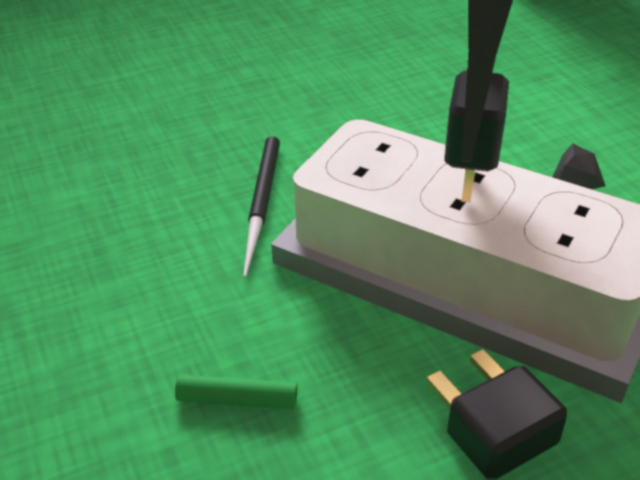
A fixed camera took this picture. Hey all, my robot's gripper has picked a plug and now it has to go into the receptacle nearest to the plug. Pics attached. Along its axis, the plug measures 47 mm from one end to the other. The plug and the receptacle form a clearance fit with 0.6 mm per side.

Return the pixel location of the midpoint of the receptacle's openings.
(467, 190)
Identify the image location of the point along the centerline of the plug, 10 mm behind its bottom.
(470, 165)
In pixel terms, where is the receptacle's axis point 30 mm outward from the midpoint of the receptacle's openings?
(475, 134)
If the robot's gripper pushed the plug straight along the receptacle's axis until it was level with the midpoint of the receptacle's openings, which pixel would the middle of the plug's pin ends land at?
(467, 188)
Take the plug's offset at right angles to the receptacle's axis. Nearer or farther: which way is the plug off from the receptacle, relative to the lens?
Farther
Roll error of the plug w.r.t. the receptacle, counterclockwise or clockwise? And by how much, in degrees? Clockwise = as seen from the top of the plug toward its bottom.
Counterclockwise, 18°
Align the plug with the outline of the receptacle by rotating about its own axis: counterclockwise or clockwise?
Clockwise
